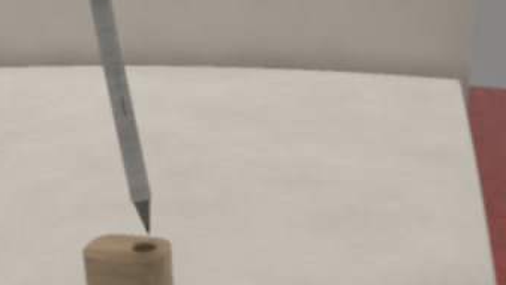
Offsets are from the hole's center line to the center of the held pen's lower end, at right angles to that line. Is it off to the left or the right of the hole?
right
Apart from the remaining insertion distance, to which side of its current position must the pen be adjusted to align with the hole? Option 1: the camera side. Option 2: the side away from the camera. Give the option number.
1
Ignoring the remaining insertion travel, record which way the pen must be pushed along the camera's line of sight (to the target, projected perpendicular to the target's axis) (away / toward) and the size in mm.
Toward, 3.4 mm
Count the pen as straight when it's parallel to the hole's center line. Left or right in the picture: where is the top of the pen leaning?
Left
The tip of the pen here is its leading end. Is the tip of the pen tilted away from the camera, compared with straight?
No
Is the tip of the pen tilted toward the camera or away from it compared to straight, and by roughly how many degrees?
Toward the camera, 20°
